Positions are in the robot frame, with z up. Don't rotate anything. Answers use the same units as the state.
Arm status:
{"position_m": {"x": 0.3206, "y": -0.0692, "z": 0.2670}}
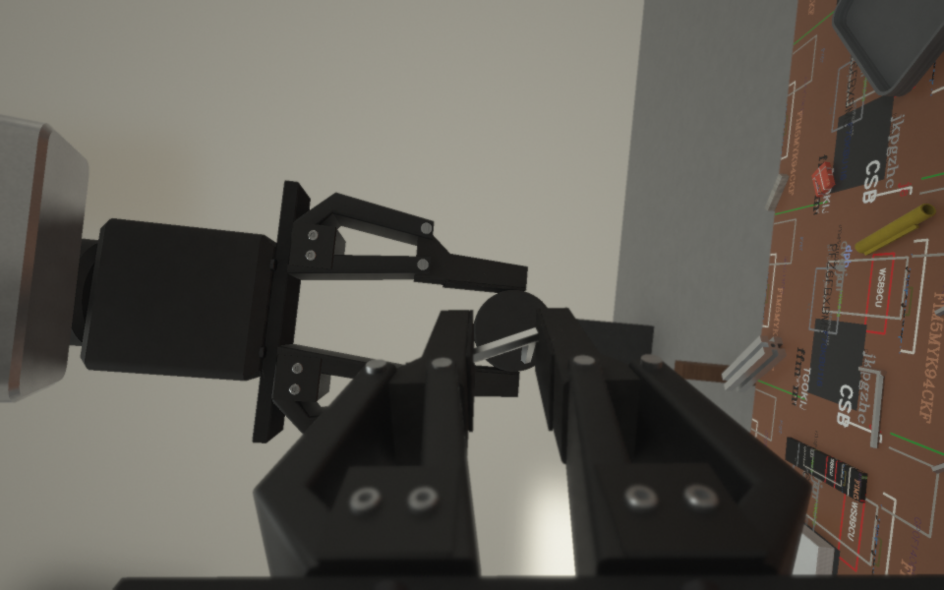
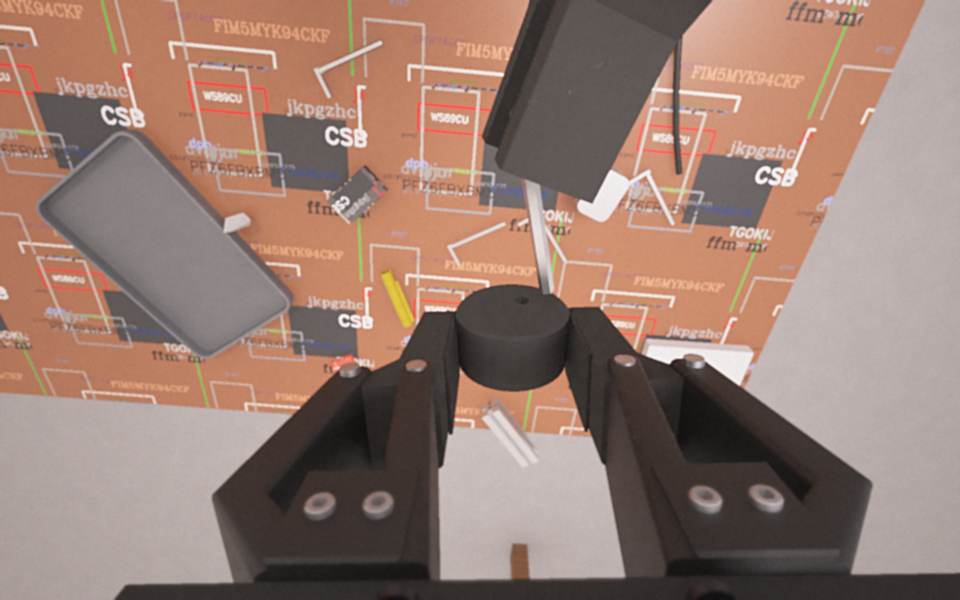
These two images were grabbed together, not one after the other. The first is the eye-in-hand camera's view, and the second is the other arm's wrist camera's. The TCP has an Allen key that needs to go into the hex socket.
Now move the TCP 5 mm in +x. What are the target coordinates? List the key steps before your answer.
Now at {"x": 0.3206, "y": -0.0692, "z": 0.2670}
Move by {"x": 0.0050, "y": 0.0000, "z": 0.0000}
x: 0.3206 + 0.0050 = 0.3256
y: -0.0692 + 0.0000 = -0.0692
z: 0.2670 + 0.0000 = 0.2670
Answer: {"x": 0.3256, "y": -0.0692, "z": 0.2670}
